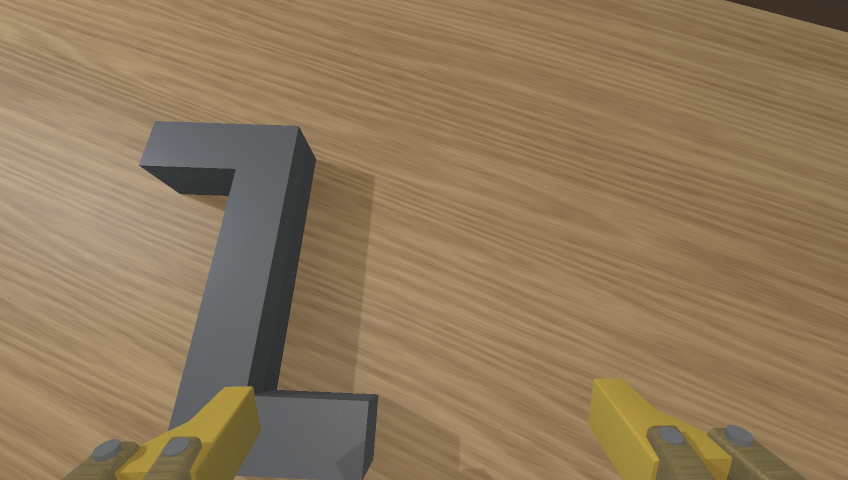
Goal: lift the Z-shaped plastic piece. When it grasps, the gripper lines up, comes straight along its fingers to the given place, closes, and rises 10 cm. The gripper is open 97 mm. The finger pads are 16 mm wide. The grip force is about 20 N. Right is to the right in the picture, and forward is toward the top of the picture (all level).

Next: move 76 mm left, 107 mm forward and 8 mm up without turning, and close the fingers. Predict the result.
The fingers miss it, and close on air.

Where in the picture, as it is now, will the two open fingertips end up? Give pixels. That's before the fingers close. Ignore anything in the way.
(90, 94) and (350, 90)

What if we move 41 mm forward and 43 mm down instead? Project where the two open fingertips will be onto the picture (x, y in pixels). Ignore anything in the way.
(316, 296) and (531, 292)

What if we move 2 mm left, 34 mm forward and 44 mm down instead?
(310, 312) and (527, 308)

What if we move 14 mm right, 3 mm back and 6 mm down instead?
(310, 417) and (627, 410)

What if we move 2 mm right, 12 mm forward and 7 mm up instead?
(258, 364) and (601, 356)

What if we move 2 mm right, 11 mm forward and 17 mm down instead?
(290, 369) and (570, 363)

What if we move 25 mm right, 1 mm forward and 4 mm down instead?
(346, 405) and (667, 398)
